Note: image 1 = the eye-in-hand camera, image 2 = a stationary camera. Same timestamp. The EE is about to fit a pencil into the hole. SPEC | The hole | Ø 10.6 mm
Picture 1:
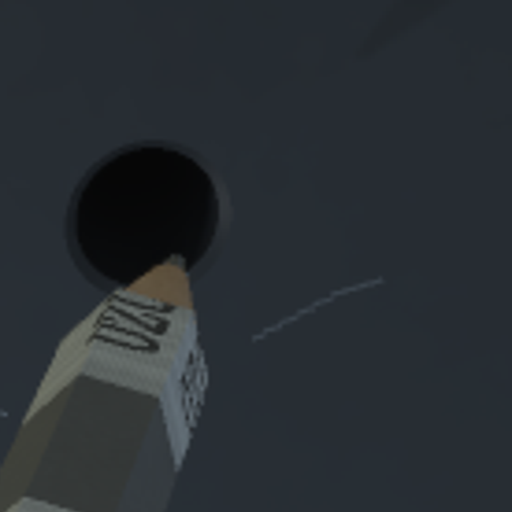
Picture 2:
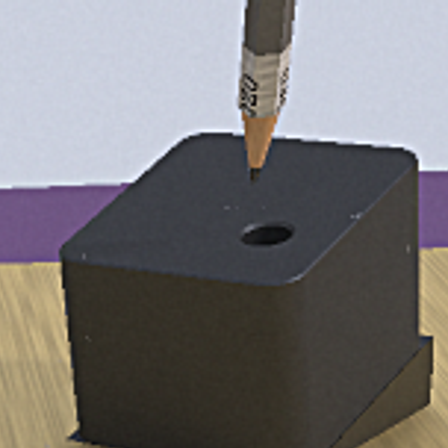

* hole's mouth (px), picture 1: (147, 222)
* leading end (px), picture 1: (176, 261)
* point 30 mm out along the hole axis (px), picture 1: (180, 390)
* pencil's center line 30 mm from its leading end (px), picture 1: (109, 424)
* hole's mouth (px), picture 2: (266, 233)
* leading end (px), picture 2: (254, 182)
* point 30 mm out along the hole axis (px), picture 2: (259, 103)
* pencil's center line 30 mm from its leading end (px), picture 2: (265, 60)
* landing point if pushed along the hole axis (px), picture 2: (257, 235)
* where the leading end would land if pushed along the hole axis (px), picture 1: (162, 197)
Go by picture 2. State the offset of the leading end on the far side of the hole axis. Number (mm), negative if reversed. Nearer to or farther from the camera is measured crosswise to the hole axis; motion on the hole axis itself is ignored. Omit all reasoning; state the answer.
-0.6
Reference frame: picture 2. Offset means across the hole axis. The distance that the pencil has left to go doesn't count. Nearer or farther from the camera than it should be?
nearer
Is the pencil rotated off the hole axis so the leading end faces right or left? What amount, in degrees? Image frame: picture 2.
left, 7 degrees
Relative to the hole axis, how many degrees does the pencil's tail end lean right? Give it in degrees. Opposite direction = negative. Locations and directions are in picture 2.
7
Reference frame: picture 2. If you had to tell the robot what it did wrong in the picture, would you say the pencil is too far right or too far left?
I'd say it's too far left.
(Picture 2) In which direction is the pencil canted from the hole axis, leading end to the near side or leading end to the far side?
far side
